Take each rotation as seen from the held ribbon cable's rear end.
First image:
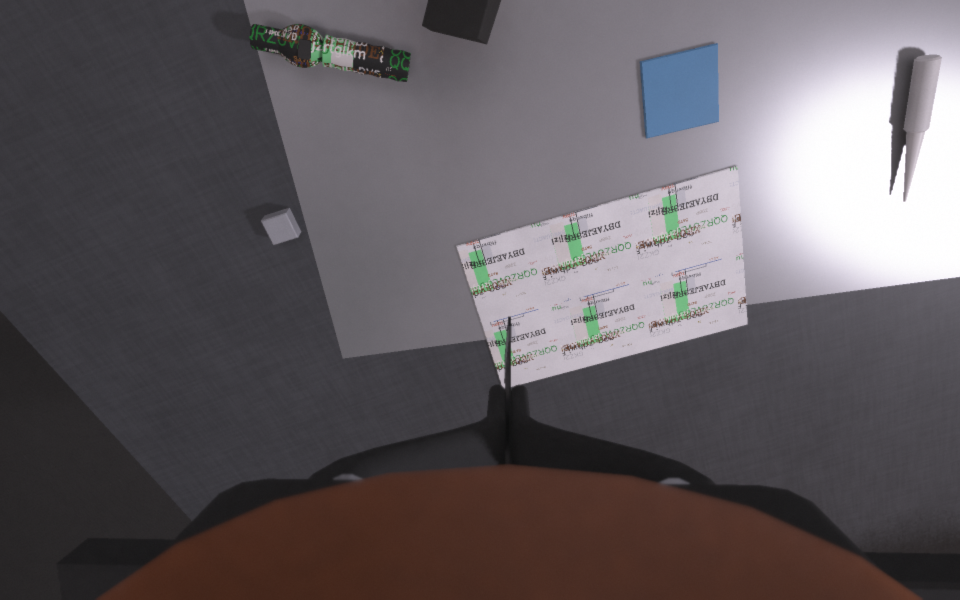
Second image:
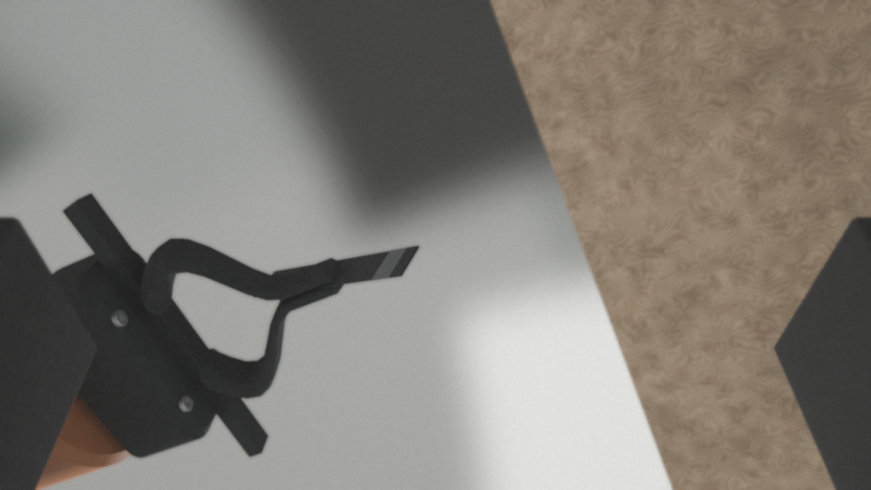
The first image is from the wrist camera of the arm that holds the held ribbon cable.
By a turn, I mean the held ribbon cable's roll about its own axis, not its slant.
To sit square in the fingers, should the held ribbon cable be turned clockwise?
No
